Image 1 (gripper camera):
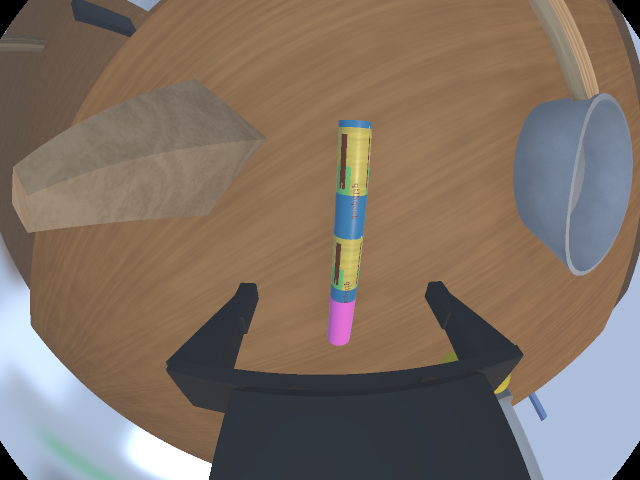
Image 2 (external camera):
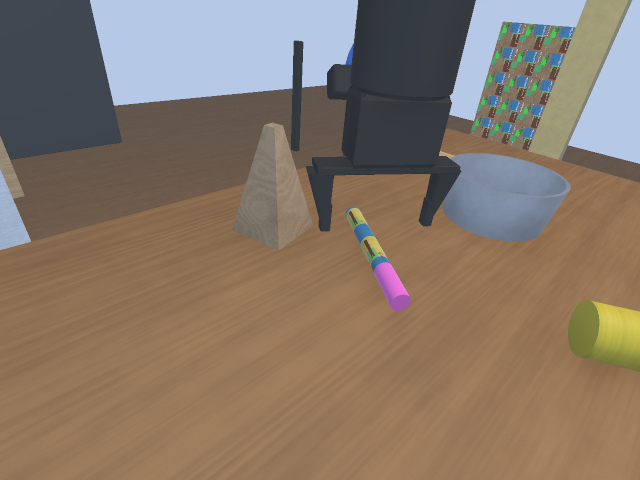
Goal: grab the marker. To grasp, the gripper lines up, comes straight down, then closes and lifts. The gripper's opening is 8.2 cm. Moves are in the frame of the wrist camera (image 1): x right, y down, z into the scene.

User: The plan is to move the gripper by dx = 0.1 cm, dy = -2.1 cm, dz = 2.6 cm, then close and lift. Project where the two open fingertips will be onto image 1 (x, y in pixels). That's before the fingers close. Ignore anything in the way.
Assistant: [270, 244] and [410, 245]

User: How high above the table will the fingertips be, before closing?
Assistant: 0.5 cm

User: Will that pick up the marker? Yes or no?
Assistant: Yes
